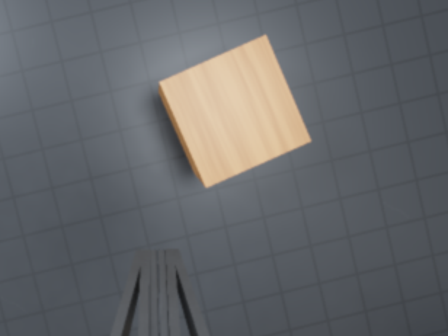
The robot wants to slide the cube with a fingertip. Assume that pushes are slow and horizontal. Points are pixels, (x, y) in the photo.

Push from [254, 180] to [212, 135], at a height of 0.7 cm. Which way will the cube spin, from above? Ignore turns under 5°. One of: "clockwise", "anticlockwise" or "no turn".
clockwise
